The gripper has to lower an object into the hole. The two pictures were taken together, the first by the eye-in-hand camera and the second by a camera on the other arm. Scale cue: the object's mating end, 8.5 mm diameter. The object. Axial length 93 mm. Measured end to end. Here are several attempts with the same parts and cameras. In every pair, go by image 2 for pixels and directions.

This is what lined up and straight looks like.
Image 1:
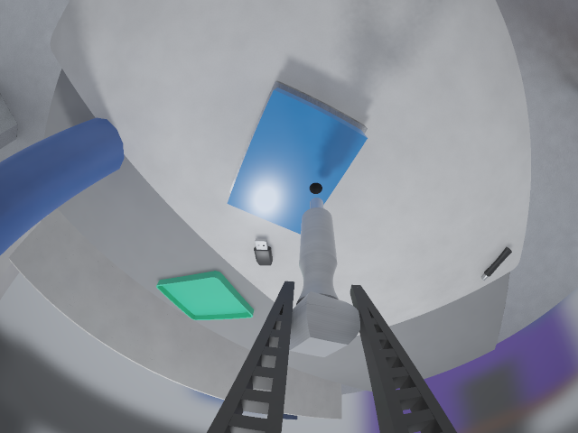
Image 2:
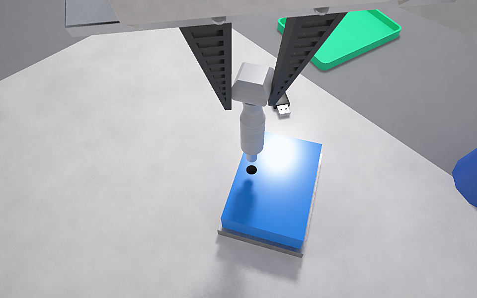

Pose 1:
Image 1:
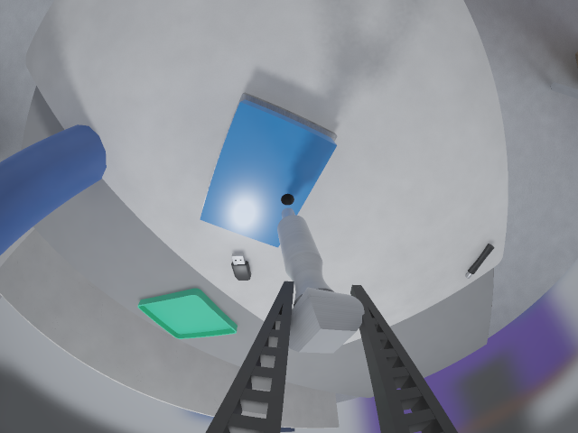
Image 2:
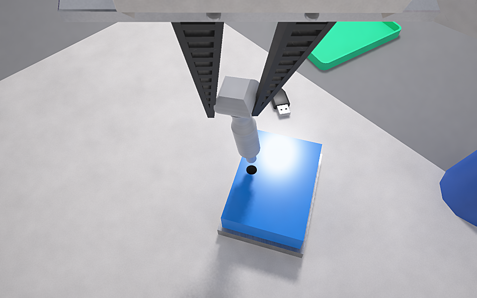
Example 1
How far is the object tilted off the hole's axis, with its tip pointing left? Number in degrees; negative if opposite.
-6.5
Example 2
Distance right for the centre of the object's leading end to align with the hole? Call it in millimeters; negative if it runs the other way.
0
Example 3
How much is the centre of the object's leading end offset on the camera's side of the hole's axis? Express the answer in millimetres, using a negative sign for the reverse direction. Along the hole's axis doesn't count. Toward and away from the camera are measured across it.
-2

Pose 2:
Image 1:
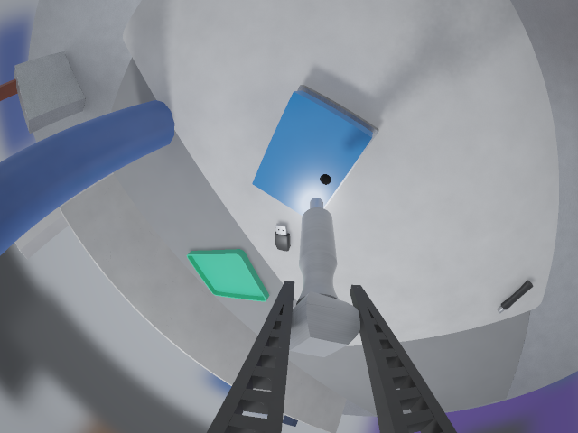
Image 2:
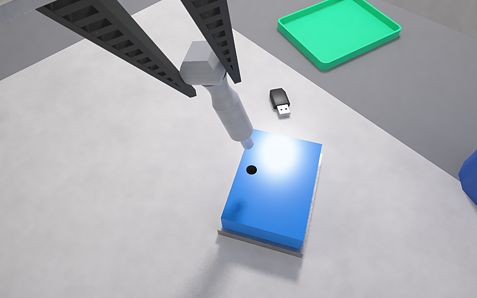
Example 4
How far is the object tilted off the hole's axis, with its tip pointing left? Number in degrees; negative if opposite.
-16.2
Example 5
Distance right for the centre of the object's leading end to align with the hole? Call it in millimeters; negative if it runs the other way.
3
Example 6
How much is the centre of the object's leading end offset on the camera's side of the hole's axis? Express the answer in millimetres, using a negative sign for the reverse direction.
3

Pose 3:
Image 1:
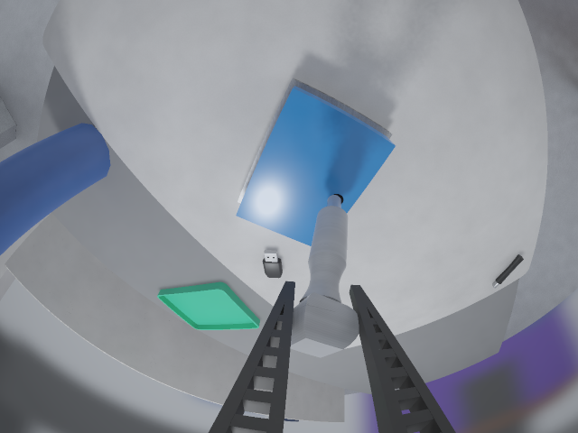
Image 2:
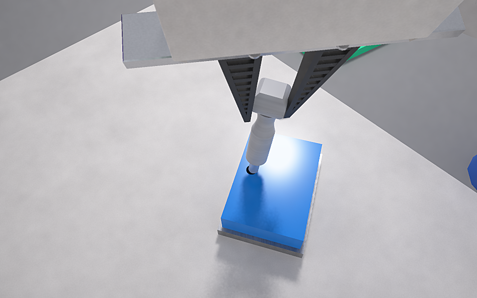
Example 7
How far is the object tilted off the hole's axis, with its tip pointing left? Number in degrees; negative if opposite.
7.0
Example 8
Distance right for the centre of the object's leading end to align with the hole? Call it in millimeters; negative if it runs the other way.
-1
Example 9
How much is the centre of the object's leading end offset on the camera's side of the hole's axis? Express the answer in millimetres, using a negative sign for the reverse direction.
0

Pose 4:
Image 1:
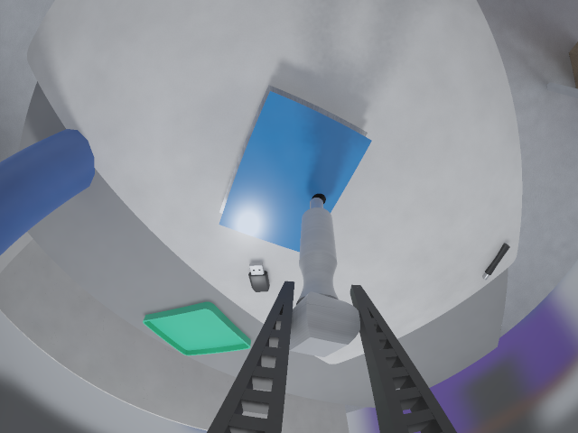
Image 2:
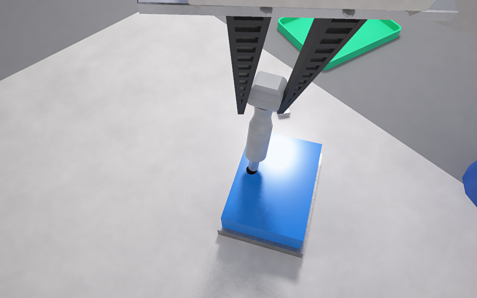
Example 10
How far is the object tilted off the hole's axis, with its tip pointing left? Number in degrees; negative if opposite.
5.4
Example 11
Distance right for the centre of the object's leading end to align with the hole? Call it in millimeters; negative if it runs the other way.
-1
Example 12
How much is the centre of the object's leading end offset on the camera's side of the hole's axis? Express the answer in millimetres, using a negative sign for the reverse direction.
-2

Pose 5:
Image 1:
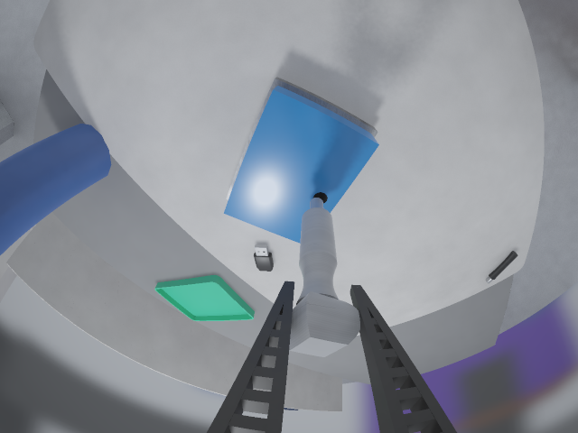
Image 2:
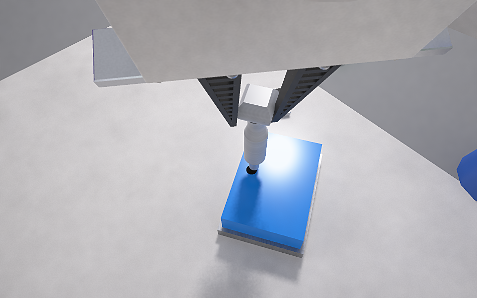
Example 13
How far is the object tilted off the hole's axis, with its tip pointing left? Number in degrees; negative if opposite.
0.7
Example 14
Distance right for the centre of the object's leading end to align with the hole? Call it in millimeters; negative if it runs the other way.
-2
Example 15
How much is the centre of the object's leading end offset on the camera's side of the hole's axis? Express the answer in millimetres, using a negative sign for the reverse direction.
-2
